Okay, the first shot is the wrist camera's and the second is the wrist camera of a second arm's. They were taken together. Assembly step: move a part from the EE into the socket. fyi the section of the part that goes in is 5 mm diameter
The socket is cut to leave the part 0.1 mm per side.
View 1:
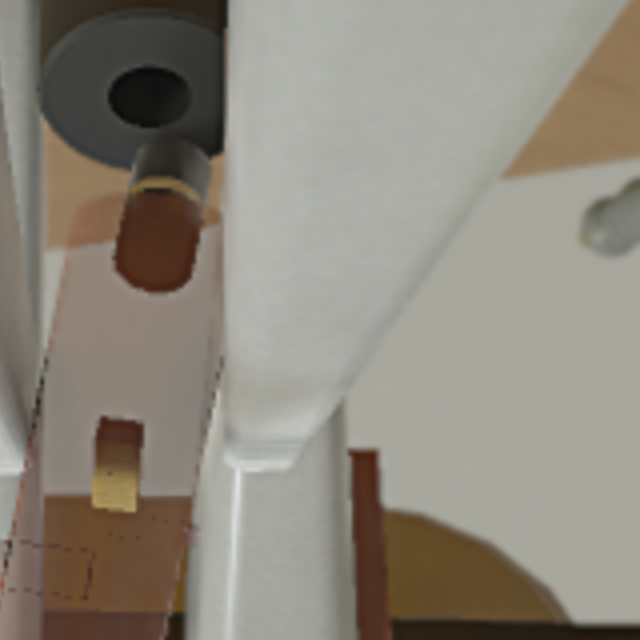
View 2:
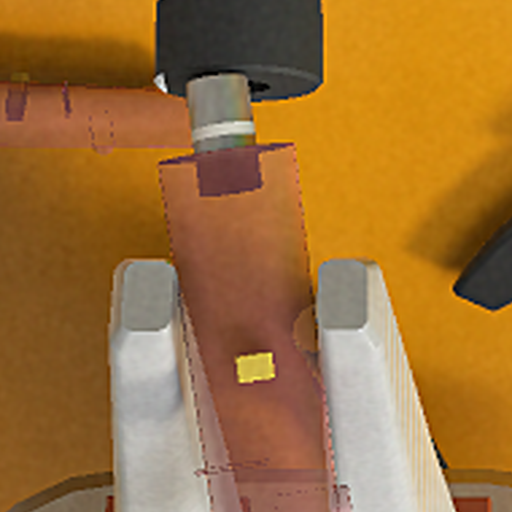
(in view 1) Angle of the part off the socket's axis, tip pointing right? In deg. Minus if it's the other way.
+8

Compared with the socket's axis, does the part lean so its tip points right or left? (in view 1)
right

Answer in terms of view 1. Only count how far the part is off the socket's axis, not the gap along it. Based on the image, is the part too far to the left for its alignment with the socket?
No

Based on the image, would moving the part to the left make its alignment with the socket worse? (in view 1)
No

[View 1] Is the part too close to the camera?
No.

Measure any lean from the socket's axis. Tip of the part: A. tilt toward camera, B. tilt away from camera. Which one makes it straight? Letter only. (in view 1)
A

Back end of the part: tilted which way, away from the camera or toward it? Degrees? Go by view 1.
Toward the camera, 3°
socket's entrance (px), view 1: (149, 97)
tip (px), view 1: (173, 165)
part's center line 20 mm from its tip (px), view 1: (126, 397)
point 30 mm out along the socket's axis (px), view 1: (149, 482)
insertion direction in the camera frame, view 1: [0.00, -0.80, 0.59]
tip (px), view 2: (215, 80)
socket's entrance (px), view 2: (238, 87)
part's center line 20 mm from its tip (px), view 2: (251, 333)
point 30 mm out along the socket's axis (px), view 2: (236, 464)
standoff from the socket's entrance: 0.5 mm
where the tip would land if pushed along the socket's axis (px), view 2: (216, 73)
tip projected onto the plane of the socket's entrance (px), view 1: (173, 159)
